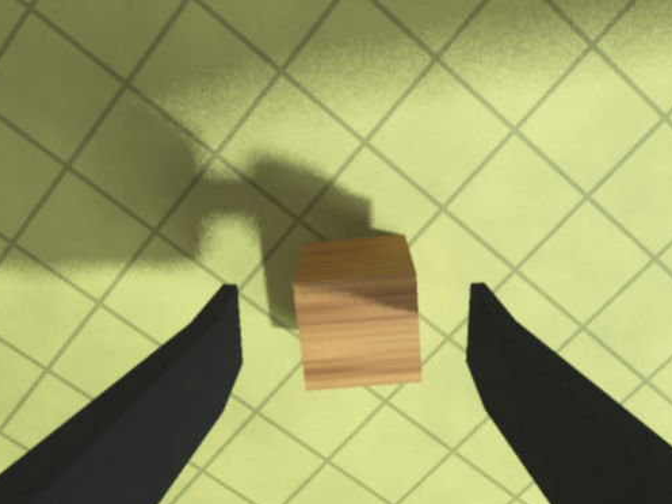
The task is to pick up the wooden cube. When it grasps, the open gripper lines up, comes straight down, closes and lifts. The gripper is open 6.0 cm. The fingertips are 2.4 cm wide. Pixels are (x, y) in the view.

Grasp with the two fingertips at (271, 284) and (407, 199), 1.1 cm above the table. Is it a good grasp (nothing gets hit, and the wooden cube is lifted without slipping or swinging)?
No.
